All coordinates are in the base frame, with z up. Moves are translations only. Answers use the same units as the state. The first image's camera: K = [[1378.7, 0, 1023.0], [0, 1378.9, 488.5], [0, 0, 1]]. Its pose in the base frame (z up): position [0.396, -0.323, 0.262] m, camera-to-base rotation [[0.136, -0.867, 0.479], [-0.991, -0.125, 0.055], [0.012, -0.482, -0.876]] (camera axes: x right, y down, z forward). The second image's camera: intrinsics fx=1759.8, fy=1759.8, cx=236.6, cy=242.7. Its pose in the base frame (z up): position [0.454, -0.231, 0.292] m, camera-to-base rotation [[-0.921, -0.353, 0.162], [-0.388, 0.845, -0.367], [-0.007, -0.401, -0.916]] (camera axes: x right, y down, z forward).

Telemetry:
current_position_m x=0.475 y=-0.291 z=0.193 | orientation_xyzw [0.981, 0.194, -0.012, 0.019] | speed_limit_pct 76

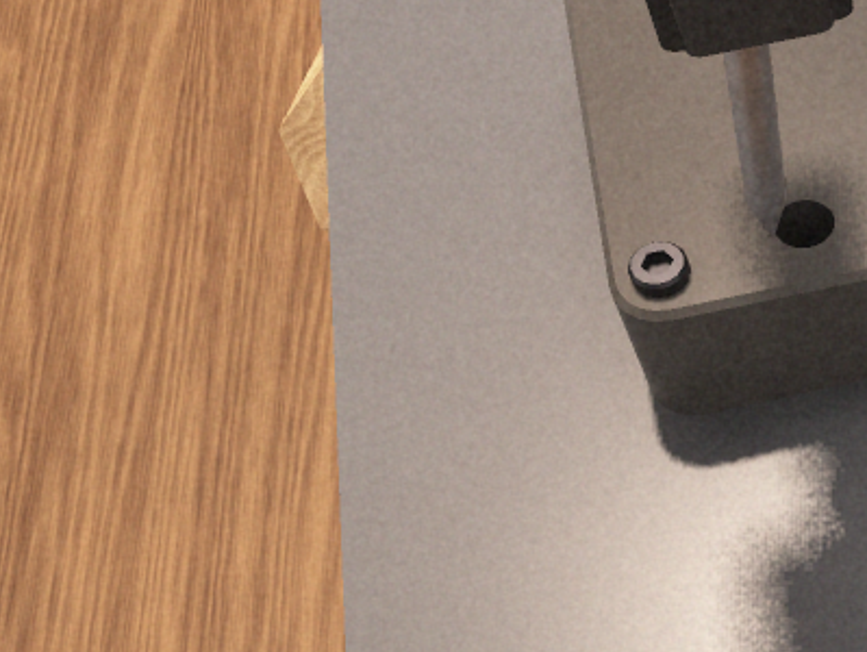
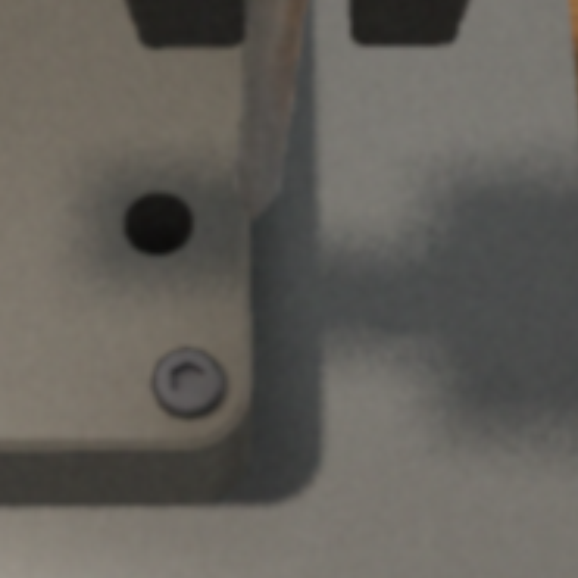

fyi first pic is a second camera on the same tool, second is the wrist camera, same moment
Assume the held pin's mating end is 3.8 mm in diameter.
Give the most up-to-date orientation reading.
[0.981, 0.194, -0.012, 0.019]
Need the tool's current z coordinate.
0.193
